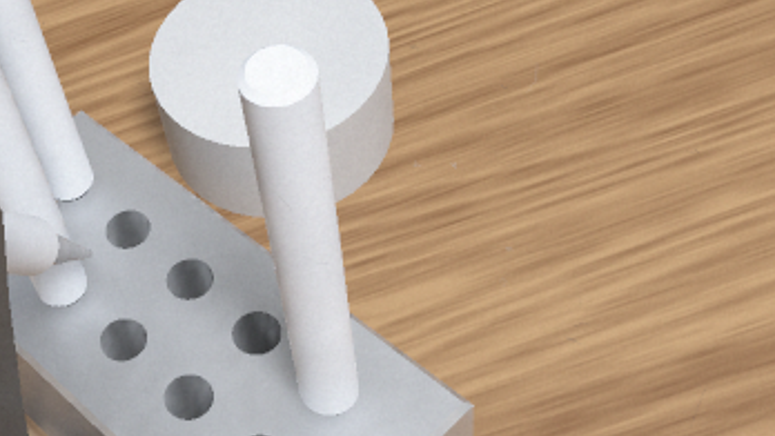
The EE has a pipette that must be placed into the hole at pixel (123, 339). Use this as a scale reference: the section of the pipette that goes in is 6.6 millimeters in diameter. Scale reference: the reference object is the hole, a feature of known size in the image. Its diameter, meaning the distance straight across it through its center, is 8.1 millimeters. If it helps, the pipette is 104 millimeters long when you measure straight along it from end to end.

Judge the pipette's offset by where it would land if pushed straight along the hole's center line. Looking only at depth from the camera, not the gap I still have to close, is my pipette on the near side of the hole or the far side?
It's on the far side.
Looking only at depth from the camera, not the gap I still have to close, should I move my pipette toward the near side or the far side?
Toward the near side.
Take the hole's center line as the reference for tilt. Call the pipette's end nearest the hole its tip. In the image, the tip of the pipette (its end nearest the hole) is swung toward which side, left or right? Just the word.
right
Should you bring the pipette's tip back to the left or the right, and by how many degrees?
The left, 18°
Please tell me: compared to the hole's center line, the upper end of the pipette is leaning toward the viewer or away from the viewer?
toward
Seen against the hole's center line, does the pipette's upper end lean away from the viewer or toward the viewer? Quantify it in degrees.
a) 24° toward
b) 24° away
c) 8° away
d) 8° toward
a
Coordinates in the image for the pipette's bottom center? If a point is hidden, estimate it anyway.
(89, 253)
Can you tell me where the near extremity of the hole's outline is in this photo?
(131, 359)
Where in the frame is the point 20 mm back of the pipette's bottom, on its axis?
(43, 247)
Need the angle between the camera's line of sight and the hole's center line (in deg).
31
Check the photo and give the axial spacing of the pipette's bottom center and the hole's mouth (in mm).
11
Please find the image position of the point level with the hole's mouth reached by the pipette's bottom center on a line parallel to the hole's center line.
(103, 288)
